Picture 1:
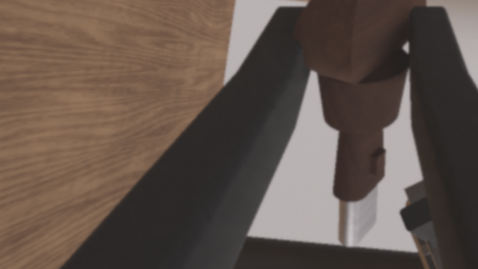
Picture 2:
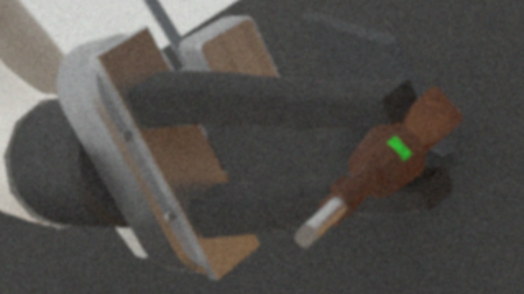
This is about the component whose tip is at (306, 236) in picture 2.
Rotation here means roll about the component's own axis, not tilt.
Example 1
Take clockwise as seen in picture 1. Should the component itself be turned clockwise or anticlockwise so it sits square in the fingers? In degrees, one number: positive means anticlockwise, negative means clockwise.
27.3
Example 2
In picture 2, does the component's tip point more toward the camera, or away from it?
toward
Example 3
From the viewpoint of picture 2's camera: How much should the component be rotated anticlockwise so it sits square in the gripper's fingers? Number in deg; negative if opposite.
-27.3
